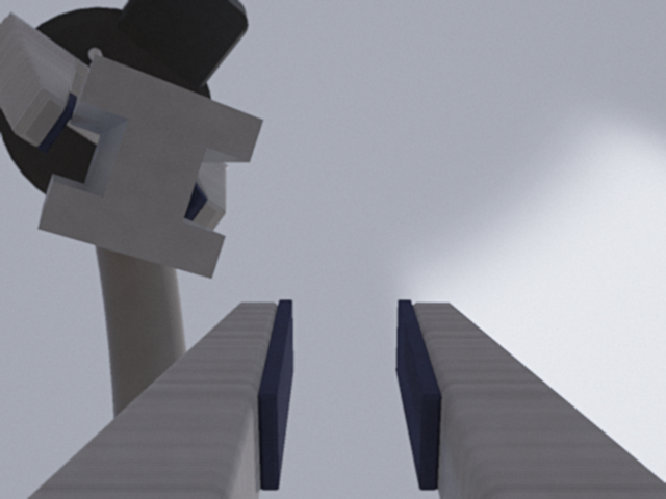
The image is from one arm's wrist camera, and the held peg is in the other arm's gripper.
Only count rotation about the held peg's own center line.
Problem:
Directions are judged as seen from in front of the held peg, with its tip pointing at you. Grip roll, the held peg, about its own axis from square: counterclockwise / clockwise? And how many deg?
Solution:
Counterclockwise, 15°

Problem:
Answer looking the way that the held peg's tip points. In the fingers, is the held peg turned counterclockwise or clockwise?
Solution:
Clockwise

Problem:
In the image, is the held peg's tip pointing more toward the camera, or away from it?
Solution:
Toward
